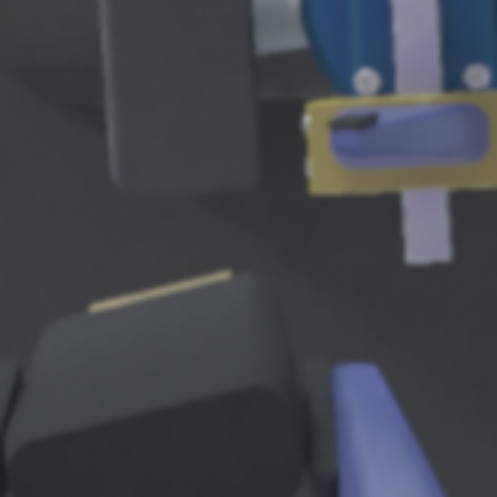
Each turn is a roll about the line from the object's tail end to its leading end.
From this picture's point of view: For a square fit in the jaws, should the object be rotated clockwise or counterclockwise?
clockwise
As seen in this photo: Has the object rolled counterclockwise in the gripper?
yes
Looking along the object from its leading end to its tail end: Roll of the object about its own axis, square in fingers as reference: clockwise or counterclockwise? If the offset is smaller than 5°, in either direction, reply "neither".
clockwise
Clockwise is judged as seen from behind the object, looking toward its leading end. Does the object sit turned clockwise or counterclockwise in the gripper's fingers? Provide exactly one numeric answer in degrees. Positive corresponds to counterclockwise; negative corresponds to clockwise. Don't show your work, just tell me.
14
